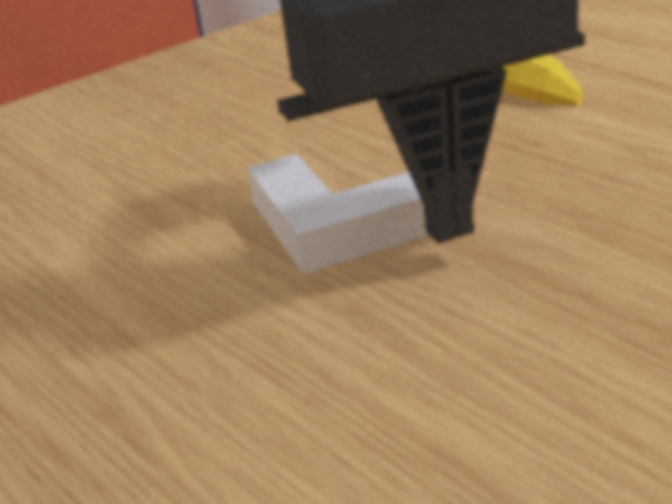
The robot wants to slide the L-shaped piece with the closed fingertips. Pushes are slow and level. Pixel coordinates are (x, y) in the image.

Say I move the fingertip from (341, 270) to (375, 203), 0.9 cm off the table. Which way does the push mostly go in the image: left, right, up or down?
up

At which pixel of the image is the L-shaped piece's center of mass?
(332, 210)

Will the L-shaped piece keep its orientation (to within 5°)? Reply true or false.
false
